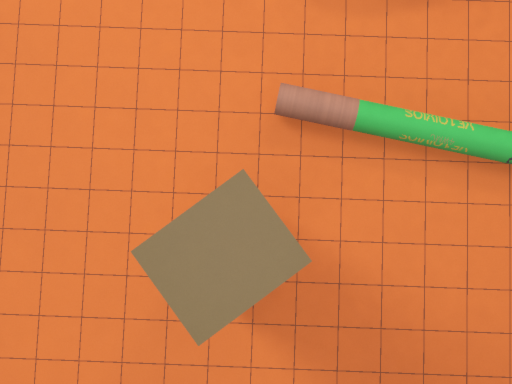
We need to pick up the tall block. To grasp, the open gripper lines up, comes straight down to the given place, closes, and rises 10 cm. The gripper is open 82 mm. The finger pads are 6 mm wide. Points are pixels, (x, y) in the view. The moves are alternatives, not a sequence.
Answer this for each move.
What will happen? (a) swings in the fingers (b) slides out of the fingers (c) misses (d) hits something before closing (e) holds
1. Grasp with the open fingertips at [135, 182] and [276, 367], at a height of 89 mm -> e
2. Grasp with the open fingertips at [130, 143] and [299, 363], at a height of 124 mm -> c
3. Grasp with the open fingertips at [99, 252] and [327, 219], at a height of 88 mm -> e
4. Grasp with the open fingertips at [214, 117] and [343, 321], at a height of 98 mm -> e
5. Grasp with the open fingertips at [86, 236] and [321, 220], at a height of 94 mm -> b
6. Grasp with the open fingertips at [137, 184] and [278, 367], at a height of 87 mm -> e
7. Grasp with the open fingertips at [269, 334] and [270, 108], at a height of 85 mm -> b
